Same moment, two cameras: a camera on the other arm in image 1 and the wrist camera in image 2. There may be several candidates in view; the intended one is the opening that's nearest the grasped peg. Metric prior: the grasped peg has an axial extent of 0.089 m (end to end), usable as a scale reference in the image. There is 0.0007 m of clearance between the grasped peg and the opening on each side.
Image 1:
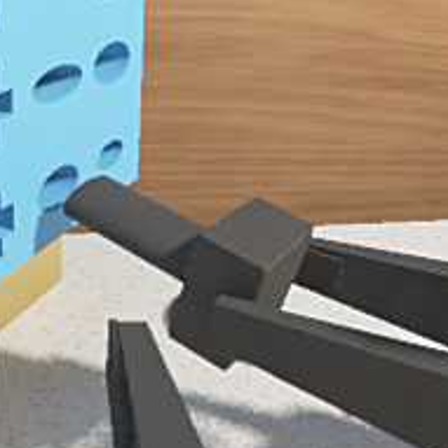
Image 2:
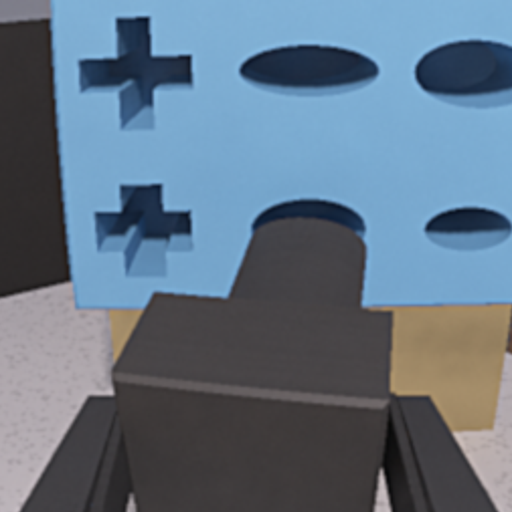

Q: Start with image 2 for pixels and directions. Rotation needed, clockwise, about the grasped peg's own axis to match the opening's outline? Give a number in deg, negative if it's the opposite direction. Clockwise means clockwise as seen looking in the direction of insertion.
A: -1
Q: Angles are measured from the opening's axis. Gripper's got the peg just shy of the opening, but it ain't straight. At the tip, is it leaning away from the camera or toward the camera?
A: Toward
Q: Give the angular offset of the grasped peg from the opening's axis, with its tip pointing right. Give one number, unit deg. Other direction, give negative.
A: 12
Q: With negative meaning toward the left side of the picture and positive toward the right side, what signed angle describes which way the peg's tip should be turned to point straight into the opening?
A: -12°
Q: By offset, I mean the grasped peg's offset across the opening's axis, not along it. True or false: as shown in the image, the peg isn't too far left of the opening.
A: False
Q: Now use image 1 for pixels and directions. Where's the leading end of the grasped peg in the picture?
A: [88, 196]
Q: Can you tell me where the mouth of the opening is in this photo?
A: [59, 187]
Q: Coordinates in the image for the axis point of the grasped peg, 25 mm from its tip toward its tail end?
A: [135, 221]
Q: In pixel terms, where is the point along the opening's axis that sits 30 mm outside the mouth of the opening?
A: [121, 202]
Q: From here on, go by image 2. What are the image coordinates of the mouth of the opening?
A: [308, 229]
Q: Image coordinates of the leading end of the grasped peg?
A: [308, 247]
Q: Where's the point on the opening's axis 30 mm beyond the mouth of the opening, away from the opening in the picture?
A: [315, 265]
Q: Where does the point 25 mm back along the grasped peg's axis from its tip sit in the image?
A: [296, 295]
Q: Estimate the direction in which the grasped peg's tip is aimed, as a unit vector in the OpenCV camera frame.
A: [0.17, -0.50, 0.85]
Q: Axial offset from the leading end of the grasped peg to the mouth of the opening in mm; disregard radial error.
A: 15.2 mm
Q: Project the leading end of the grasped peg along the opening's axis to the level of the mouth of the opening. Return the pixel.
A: [304, 230]
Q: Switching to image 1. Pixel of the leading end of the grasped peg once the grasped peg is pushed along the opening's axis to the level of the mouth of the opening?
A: [57, 188]
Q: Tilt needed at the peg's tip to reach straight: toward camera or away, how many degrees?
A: Toward, 5°
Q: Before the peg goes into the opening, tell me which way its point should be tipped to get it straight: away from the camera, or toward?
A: Toward
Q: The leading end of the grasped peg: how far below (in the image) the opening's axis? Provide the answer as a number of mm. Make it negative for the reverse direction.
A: 0.6
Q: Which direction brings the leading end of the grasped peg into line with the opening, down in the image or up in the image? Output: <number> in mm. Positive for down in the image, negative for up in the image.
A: -0.6
